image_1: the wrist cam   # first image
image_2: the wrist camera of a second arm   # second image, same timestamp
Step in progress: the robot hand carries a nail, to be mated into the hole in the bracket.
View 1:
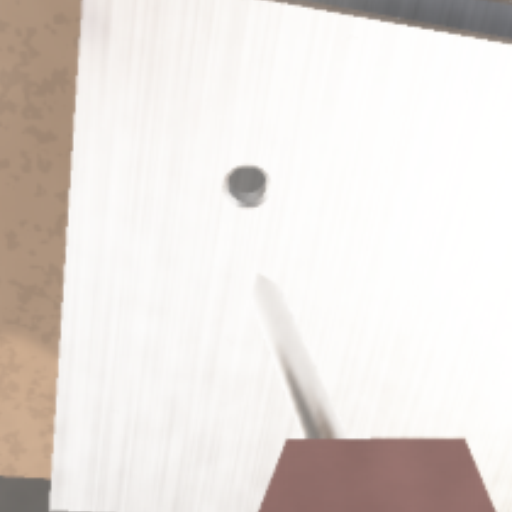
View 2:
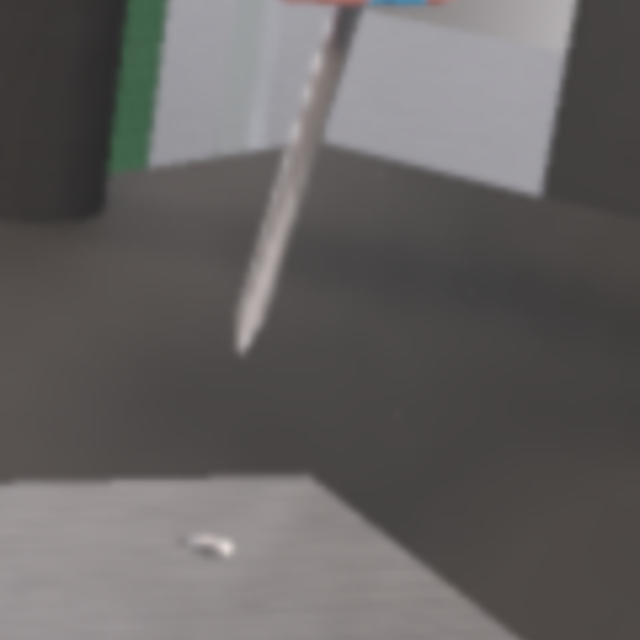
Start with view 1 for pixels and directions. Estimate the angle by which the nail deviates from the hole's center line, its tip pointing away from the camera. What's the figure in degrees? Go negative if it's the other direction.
5

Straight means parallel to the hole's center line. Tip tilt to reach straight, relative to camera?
5° toward the camera.
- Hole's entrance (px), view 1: [247, 186]
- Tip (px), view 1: [258, 274]
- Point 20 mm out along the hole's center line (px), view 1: [253, 270]
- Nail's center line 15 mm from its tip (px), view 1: [288, 348]
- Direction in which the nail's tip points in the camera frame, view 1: [-0.28, -0.42, 0.86]
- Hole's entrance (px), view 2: [205, 546]
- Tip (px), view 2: [240, 353]
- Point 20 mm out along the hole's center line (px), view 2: [229, 370]
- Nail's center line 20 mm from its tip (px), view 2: [295, 174]
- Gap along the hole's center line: 22.0 mm
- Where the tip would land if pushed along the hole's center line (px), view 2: [212, 547]
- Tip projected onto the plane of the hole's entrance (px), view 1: [251, 181]

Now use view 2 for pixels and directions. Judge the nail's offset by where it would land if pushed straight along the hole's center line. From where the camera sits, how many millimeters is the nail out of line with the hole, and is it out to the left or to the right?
0.8 mm, to the right

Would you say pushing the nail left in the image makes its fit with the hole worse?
No
